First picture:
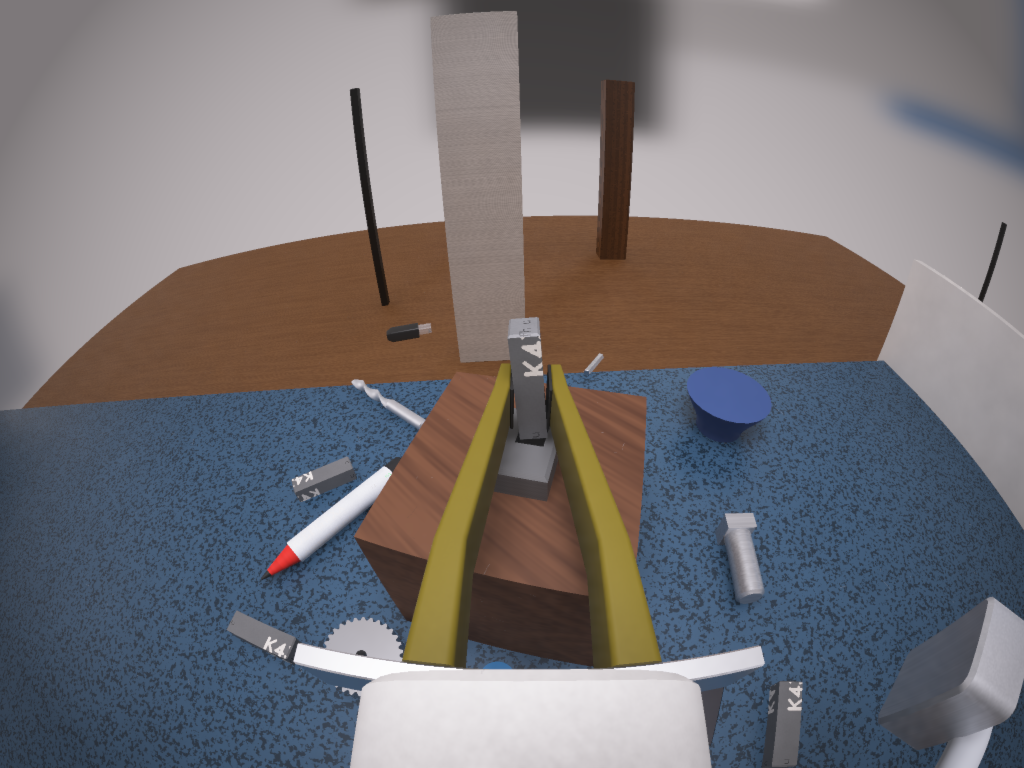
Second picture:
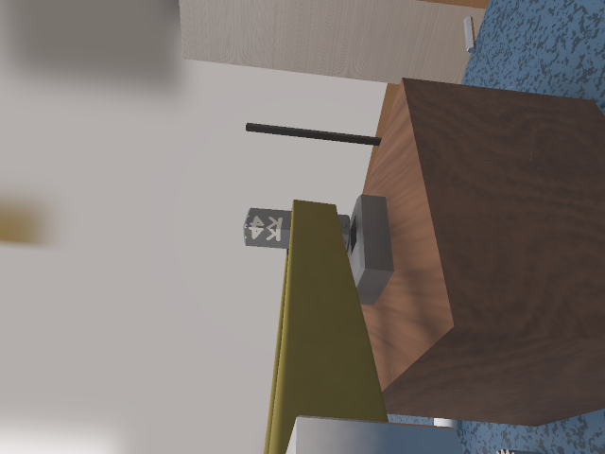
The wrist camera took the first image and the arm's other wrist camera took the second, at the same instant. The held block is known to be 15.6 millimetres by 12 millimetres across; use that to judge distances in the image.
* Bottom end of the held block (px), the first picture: (533, 428)
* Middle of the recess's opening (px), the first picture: (533, 432)
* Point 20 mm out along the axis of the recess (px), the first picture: (533, 397)
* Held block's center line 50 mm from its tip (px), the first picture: (524, 328)
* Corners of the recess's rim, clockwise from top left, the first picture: (524, 418), (550, 422), (543, 446), (514, 442)
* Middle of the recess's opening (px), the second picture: (353, 234)
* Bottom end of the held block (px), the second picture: (349, 234)
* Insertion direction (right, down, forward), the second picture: [0.99, 0.10, 0.04]
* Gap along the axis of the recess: 2.2 mm
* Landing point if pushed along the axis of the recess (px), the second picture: (353, 234)
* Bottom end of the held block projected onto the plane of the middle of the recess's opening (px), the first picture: (533, 432)

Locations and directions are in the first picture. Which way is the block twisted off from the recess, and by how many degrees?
Counterclockwise, 14°

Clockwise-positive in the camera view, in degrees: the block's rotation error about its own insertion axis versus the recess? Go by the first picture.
-14°

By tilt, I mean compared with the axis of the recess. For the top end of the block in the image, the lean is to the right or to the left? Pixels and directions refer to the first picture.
left

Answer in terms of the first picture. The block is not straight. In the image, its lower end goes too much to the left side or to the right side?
right

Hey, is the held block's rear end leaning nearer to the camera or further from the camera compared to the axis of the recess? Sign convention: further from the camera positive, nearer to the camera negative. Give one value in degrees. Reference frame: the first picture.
2
